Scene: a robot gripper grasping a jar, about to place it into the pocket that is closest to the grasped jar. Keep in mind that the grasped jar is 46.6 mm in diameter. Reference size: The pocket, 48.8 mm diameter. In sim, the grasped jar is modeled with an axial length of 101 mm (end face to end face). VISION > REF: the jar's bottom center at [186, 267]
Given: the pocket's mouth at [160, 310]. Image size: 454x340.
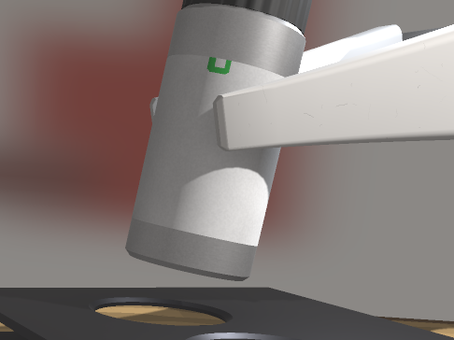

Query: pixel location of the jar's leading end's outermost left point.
[129, 254]
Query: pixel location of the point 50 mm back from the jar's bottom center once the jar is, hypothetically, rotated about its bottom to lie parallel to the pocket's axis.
[199, 128]
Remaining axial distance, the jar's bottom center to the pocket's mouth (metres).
0.0163 m
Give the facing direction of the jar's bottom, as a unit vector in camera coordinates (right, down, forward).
[-0.22, 0.97, 0.10]
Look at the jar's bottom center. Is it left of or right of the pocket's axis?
Right
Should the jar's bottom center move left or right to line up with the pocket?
Left
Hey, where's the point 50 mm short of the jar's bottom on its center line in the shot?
[217, 131]
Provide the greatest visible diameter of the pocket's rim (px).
134 px
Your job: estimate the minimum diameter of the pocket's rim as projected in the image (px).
23 px
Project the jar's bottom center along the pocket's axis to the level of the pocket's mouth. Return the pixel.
[182, 311]
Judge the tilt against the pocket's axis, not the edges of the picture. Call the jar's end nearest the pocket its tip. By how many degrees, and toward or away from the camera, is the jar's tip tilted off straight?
2 degrees, toward the camera.
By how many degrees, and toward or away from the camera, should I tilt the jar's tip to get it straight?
2 degrees, away from the camera.
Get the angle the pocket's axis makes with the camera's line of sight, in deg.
80°
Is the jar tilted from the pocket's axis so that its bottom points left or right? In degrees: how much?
Left, 8°
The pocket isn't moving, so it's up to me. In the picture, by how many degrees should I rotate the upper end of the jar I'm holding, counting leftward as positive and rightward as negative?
8°
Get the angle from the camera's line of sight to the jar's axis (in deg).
86°
